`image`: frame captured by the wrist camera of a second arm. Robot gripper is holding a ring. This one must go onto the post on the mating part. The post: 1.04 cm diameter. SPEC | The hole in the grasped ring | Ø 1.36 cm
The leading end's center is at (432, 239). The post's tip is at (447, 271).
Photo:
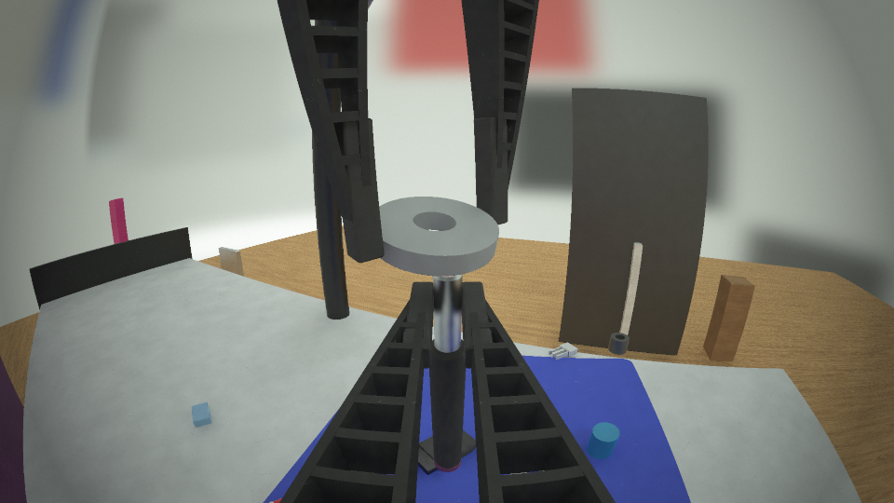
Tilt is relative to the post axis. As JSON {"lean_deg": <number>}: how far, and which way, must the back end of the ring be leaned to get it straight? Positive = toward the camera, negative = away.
{"lean_deg": -8}
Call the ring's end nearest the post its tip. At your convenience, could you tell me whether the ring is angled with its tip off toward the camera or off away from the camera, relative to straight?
Away
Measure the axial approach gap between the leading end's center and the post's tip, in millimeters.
13
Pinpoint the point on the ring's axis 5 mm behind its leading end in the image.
(434, 225)
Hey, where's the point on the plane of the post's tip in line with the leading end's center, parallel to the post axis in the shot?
(433, 276)
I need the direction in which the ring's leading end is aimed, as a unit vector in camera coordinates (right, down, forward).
[-0.11, 0.85, 0.51]
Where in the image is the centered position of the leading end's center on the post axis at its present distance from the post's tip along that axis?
(447, 235)
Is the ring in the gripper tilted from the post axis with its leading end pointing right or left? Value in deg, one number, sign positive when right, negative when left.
-6
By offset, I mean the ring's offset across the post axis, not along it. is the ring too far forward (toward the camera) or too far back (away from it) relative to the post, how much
too far forward, 4 mm
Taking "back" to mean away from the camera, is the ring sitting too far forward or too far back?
too far forward
